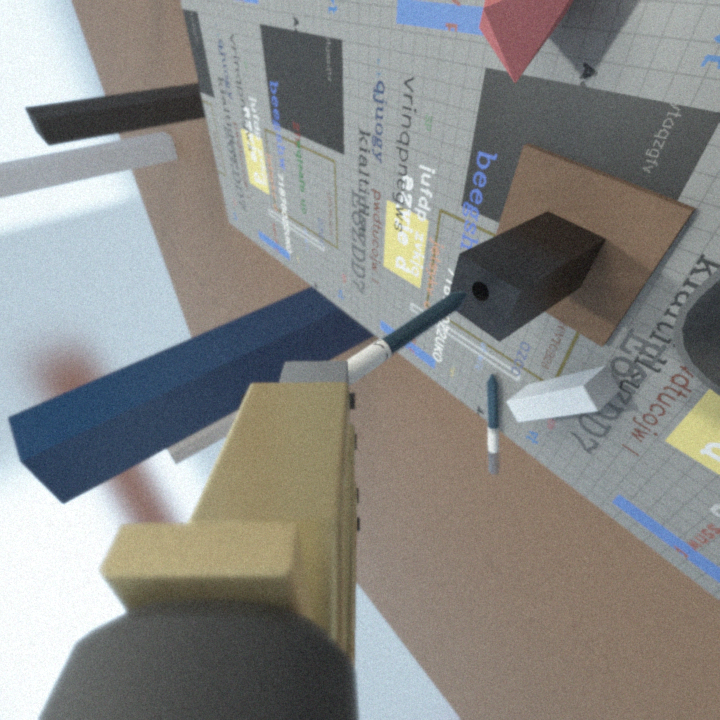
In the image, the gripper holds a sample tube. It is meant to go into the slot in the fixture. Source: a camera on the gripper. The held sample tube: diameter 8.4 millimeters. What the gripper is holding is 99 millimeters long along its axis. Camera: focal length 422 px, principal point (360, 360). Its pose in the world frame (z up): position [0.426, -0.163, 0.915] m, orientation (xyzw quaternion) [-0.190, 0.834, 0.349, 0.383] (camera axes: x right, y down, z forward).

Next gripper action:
Swing the sample tube's tail end 4° toward the top of the picture and 3° to the near side, pivoting on its leading end. Move the sample tube 2.5 mm toward the bottom of the picture and 2.8 mm to the near side. Then slide it straight in.
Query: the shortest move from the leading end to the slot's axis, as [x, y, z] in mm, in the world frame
[-3.7, -0.9, 0.0]
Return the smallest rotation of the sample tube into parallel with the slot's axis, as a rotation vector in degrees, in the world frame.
[5, 2, 0]
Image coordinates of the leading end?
(465, 293)
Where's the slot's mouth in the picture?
(480, 291)
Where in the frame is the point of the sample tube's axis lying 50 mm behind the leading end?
(383, 349)
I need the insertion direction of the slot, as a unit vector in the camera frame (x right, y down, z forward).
[0.77, -0.44, 0.46]
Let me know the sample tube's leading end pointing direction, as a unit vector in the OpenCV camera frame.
[0.76, -0.51, 0.41]
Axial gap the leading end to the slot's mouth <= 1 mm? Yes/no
No
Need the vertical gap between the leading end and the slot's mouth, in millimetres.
5.5 mm
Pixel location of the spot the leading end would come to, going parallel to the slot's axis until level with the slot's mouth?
(473, 289)
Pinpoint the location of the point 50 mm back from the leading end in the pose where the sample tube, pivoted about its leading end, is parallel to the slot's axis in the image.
(381, 340)
